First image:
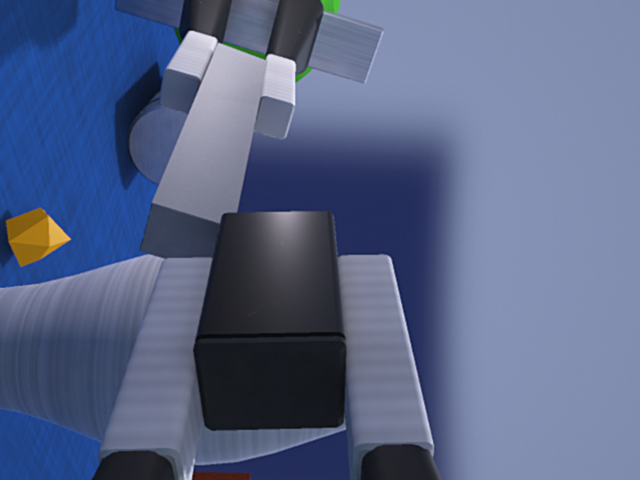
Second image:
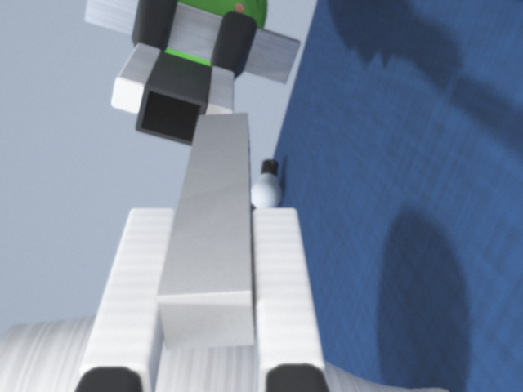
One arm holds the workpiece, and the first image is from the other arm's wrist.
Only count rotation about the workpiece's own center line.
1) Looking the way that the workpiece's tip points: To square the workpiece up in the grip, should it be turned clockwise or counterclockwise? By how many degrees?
4 deg clockwise

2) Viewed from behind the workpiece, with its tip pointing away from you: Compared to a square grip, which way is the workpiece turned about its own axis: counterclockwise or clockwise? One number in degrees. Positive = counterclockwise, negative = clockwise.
4
